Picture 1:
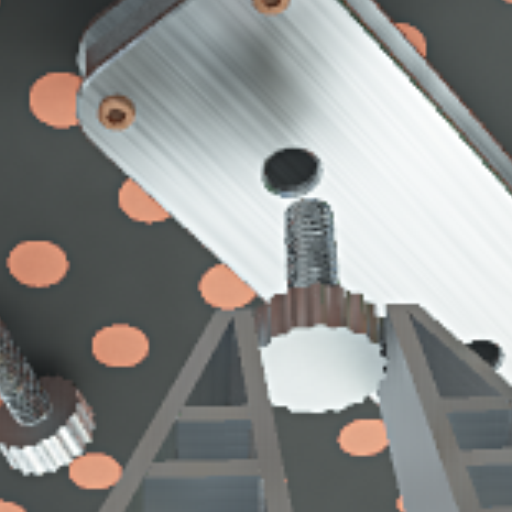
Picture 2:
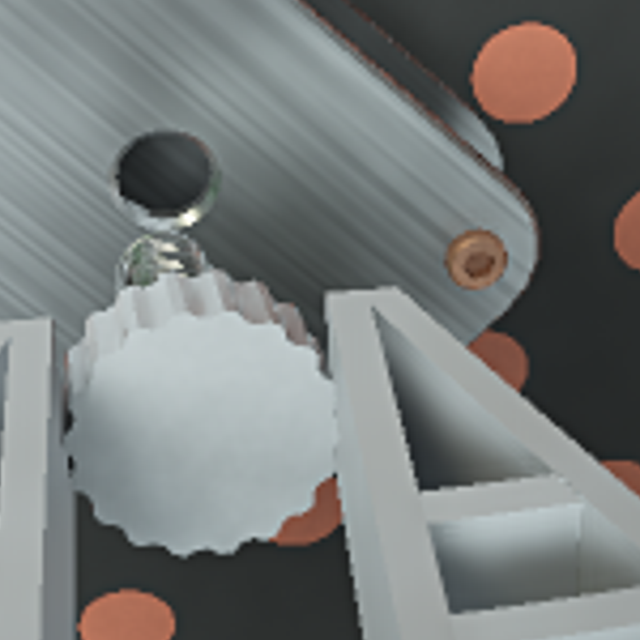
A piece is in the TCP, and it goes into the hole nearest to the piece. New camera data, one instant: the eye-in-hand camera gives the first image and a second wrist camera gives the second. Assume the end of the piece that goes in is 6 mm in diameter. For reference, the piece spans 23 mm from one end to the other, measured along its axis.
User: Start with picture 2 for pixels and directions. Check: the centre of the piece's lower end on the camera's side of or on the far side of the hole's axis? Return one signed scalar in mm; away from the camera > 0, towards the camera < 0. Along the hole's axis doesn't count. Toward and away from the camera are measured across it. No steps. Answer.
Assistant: 1.3
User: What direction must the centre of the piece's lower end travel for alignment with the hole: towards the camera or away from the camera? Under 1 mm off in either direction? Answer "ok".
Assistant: Towards
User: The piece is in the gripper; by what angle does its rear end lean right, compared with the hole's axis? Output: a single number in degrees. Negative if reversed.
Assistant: 3
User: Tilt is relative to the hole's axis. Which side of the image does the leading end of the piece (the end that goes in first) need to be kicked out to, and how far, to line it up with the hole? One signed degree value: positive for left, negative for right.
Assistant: -3°
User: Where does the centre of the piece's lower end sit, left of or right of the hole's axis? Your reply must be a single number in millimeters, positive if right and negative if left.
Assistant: -0.9
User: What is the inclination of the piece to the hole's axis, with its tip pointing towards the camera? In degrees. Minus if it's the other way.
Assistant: -8
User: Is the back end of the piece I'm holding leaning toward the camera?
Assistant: Yes.
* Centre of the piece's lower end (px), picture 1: [308, 214]
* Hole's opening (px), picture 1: [291, 173]
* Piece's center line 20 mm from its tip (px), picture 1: [317, 348]
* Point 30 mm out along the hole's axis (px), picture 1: [317, 338]
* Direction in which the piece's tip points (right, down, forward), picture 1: [0.05, -0.67, 0.74]
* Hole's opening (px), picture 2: [164, 180]
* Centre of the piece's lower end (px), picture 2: [162, 273]
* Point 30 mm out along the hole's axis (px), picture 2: [200, 430]
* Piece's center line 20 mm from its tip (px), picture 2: [198, 411]
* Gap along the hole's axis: 10.3 mm
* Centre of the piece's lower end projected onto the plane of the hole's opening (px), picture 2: [153, 199]
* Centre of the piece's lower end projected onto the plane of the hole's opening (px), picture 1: [299, 163]
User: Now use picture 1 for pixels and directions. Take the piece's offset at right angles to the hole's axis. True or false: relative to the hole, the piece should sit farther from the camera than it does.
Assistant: True
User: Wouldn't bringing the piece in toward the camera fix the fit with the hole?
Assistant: No
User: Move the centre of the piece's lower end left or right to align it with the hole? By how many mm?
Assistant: Left, 1.2 mm
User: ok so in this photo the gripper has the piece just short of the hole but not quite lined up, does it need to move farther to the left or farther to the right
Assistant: farther to the left
